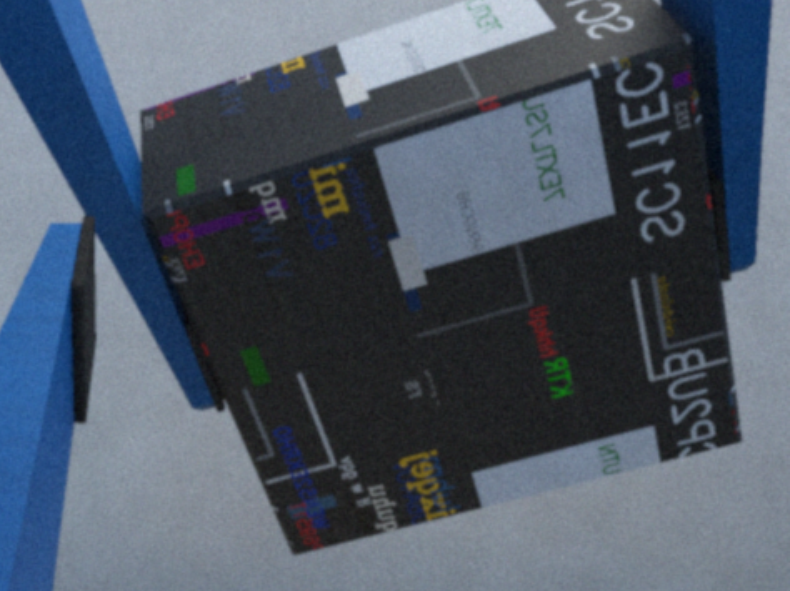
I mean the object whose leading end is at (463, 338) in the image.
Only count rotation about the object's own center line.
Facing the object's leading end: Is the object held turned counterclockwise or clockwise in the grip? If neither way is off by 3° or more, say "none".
none
